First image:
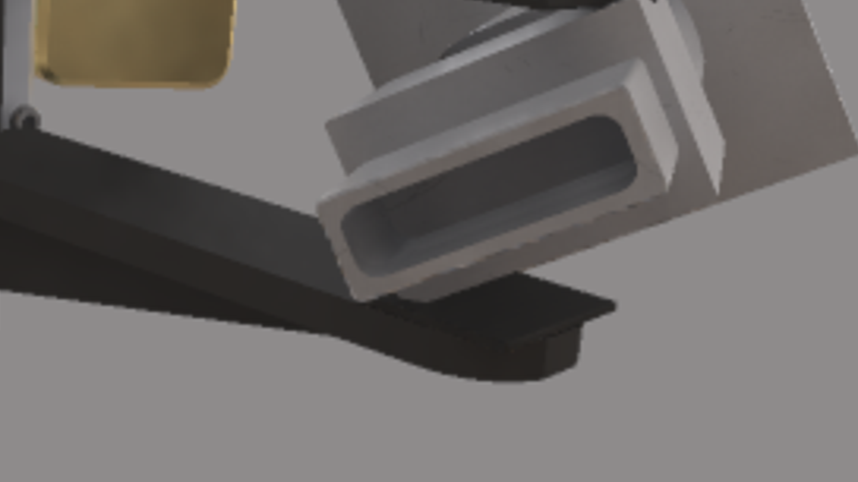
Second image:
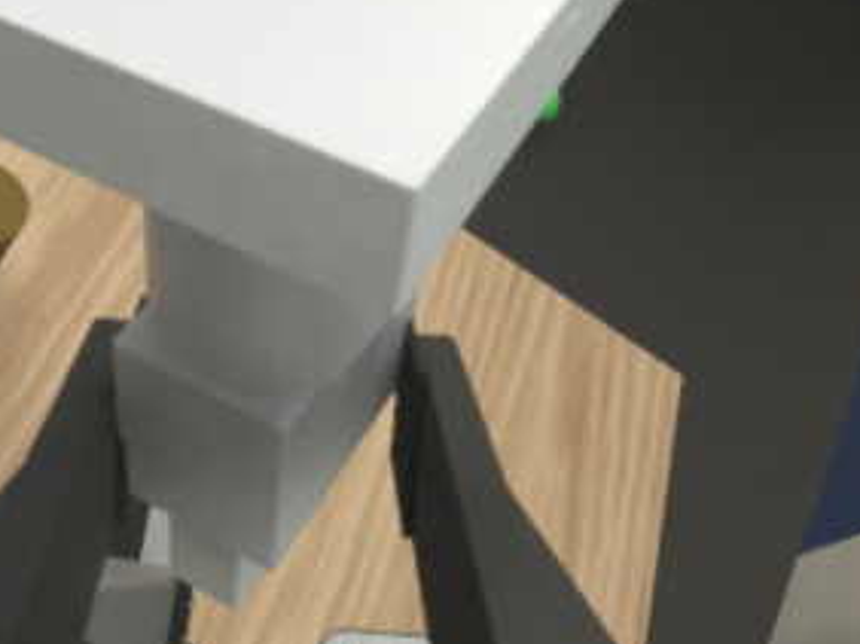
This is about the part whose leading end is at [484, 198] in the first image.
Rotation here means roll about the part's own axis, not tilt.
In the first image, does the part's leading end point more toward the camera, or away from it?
toward
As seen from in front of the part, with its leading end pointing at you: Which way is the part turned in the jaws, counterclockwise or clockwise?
counterclockwise
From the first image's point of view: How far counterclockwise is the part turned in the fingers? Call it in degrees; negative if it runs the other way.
29
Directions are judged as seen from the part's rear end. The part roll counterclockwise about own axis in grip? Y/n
no
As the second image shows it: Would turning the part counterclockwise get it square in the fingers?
yes
